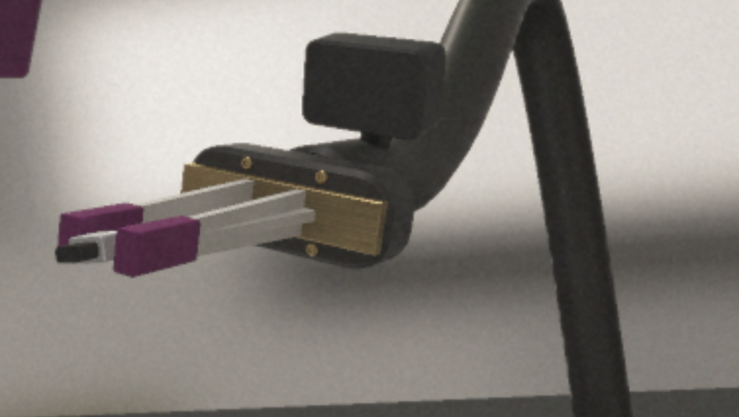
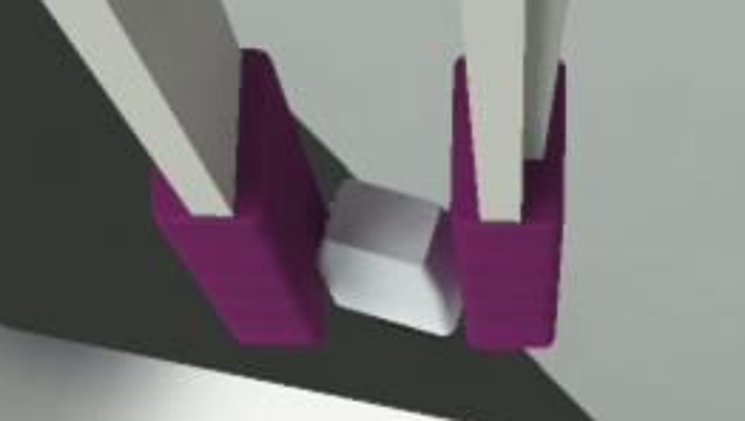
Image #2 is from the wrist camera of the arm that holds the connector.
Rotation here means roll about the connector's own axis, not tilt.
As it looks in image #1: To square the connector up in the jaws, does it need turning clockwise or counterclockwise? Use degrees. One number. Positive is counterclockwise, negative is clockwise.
-16
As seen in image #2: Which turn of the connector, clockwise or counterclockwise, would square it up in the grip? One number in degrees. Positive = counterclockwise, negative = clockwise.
16
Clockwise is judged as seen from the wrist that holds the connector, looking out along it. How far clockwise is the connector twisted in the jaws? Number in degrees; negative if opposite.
16
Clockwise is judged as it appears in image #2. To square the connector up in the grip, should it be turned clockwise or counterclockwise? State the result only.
counterclockwise
